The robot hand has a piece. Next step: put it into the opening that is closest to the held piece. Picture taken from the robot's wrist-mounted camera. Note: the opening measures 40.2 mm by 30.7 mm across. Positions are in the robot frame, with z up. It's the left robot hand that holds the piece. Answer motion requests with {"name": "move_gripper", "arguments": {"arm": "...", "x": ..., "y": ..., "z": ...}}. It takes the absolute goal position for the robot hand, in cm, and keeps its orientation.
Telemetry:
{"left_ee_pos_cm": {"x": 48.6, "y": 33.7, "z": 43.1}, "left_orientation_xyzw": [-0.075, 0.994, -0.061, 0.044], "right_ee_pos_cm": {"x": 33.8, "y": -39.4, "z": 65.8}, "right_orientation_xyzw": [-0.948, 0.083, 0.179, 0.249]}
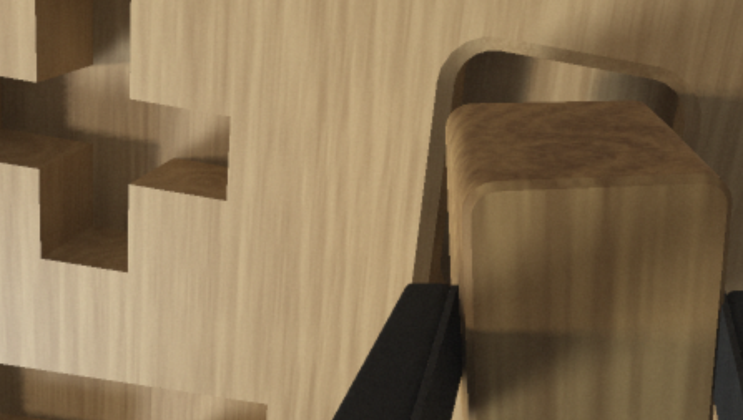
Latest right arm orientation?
[-0.948, 0.083, 0.179, 0.249]
